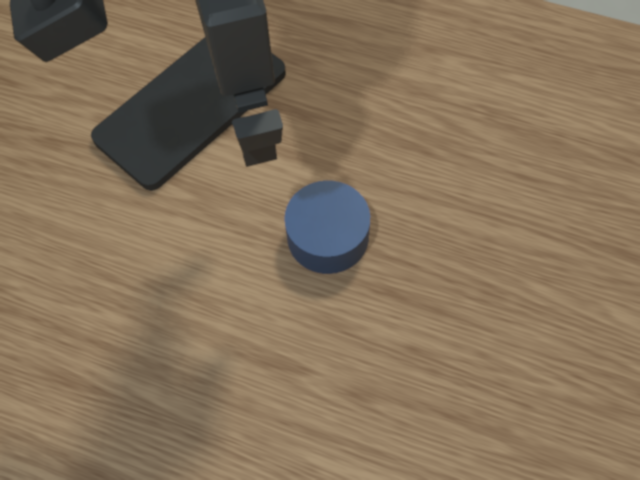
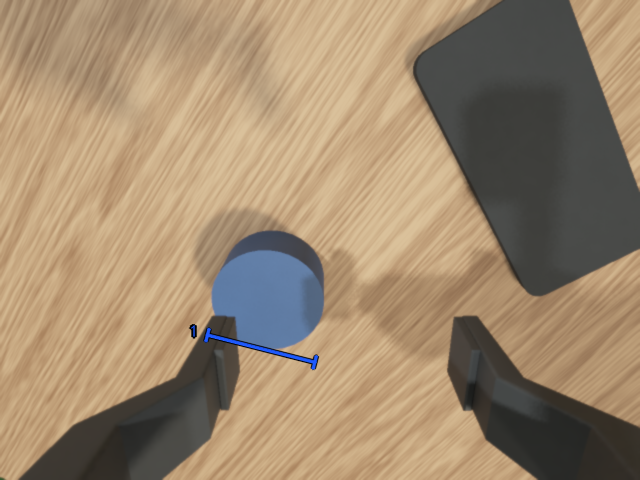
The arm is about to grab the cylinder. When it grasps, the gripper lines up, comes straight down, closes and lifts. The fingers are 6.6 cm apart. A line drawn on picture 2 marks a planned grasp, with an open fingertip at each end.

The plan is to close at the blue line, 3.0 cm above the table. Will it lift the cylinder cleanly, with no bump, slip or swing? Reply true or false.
false
